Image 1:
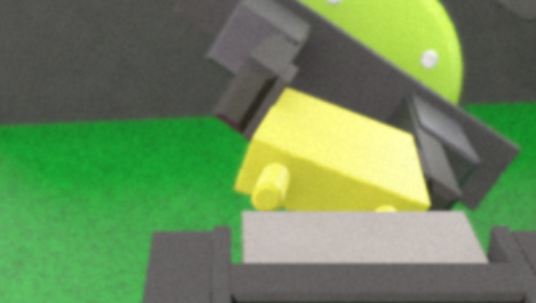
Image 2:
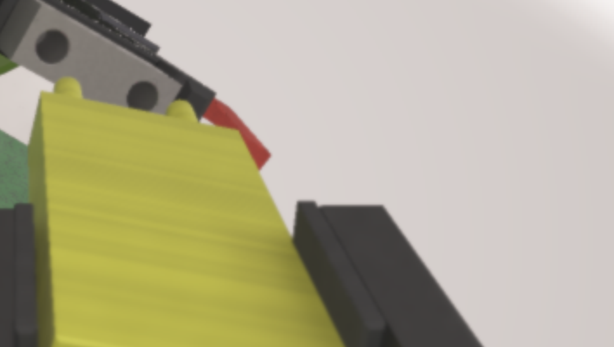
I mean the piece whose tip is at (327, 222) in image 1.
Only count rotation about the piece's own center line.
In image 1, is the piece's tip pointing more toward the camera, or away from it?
toward

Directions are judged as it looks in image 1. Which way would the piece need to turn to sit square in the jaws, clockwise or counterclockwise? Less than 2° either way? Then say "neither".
clockwise
